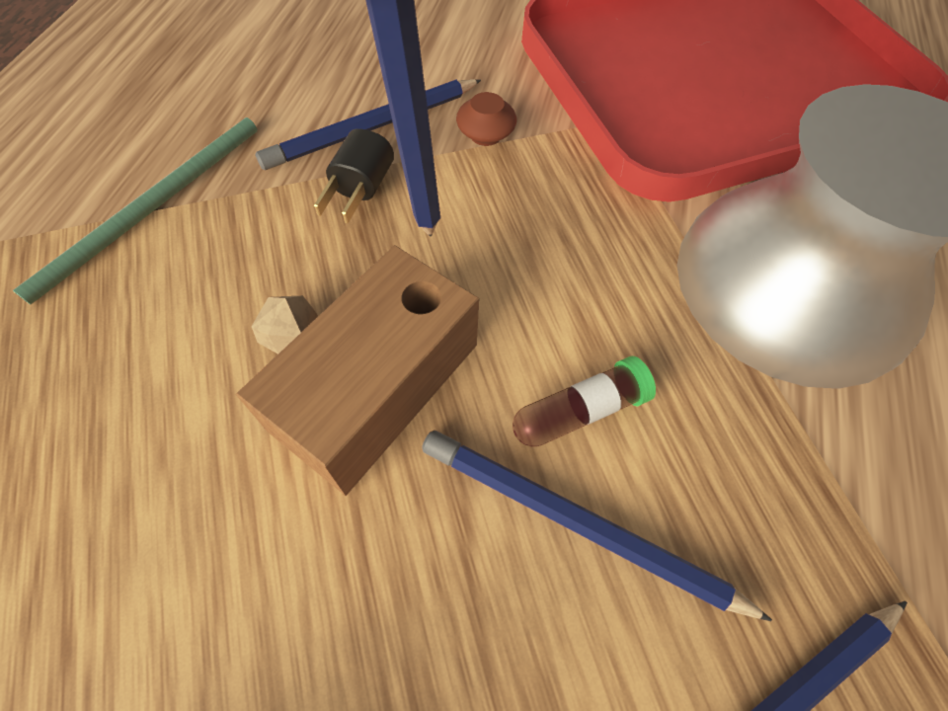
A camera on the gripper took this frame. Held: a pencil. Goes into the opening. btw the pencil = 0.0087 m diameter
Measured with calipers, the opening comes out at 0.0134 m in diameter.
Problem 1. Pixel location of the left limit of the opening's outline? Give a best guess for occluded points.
(401, 299)
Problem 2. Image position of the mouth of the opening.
(421, 297)
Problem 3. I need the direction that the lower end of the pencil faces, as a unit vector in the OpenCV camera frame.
[0.00, 0.23, 0.97]
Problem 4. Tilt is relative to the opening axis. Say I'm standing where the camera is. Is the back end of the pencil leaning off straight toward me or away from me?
Toward
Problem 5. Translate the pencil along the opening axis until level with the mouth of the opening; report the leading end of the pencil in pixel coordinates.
(431, 255)
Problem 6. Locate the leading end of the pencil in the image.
(430, 235)
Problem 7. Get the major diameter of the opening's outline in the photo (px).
40 px
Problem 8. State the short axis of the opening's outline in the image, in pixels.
33 px
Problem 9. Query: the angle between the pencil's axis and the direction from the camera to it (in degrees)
26°
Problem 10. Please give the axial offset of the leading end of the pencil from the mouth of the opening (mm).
10.5 mm
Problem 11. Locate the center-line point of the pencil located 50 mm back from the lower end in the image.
(414, 145)
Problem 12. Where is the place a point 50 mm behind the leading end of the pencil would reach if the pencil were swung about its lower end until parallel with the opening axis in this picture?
(421, 103)
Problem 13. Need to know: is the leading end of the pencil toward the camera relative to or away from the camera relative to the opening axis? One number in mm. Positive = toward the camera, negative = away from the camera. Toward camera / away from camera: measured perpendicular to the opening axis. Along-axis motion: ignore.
-17.4
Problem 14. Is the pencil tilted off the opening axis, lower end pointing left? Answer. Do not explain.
no
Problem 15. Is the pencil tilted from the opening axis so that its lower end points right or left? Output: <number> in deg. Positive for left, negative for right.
-3
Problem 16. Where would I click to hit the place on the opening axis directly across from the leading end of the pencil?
(419, 278)
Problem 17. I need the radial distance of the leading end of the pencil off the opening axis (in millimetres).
18.0 mm
